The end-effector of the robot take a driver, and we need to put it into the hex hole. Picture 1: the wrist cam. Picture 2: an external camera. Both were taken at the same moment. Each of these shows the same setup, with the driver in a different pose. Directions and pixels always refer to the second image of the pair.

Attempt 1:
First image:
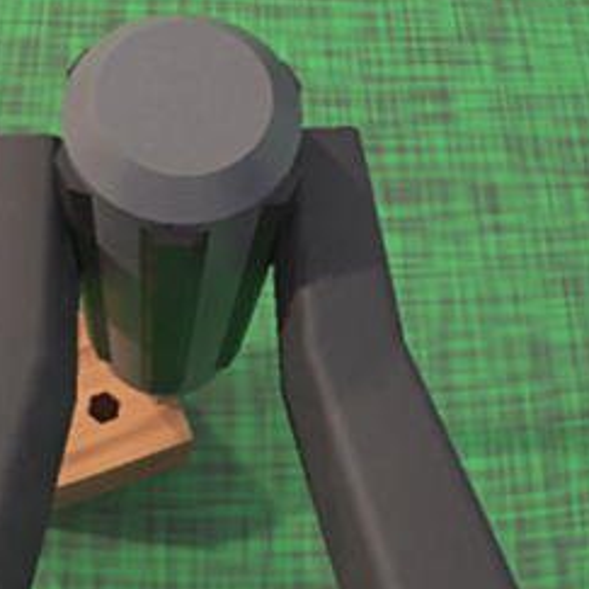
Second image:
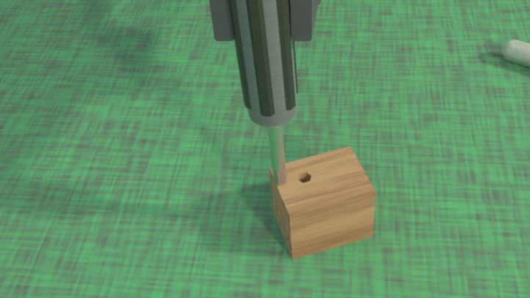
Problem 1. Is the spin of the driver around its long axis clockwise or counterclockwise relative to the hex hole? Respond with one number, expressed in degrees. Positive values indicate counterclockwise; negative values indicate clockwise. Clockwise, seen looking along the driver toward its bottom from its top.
-2.8
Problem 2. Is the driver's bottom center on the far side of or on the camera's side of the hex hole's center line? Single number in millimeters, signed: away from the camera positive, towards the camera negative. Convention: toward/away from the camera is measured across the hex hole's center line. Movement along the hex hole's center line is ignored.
-2.2
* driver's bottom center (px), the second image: (280, 180)
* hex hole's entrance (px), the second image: (304, 177)
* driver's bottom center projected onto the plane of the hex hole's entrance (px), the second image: (280, 182)

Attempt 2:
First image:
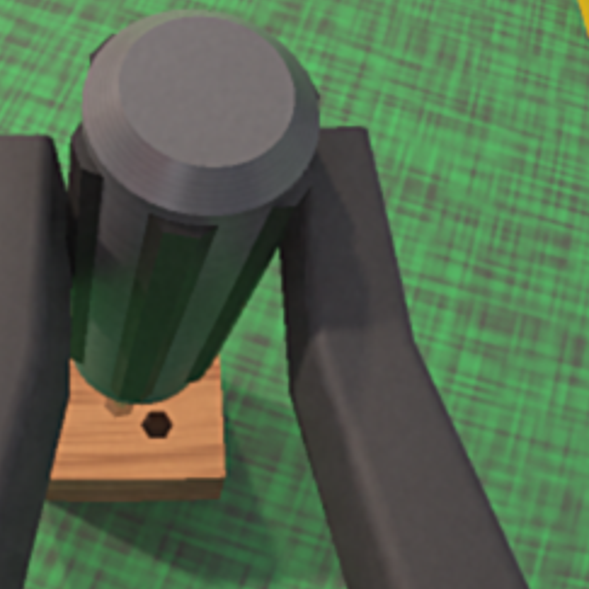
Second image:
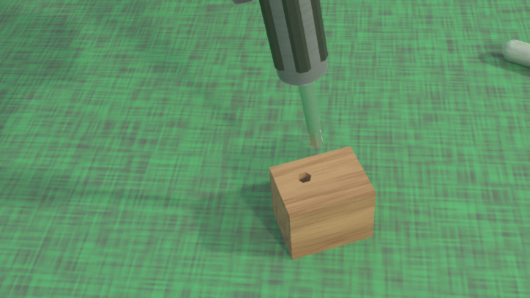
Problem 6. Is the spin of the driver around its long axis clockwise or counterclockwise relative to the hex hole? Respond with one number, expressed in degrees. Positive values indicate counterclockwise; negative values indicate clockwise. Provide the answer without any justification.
12.8
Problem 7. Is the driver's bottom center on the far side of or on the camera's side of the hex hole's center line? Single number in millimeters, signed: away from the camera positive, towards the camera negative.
2.3
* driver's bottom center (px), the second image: (317, 143)
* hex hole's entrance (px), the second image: (304, 177)
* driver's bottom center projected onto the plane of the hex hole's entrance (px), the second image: (317, 173)

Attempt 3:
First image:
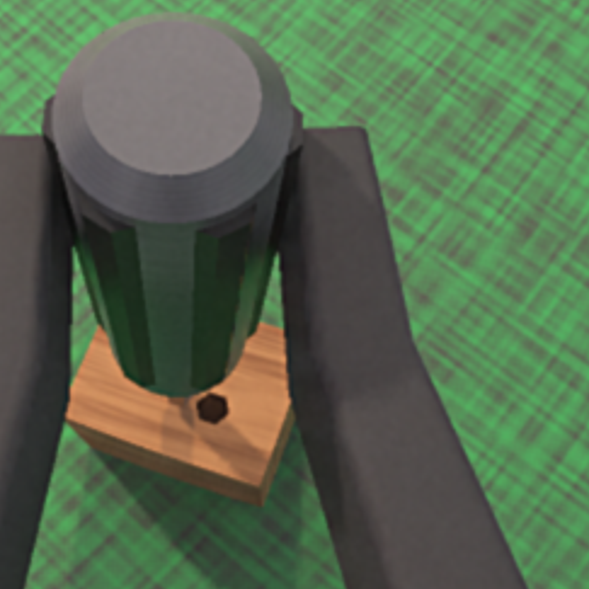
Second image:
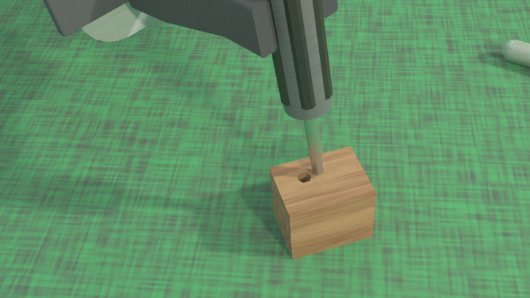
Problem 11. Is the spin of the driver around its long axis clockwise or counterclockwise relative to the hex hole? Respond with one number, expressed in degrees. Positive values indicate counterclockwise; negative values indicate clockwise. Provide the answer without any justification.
10.1
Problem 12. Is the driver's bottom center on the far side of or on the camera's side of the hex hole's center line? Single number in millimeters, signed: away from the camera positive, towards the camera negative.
1.8
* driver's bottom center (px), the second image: (318, 171)
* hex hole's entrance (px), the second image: (304, 177)
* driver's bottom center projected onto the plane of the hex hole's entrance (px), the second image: (318, 174)
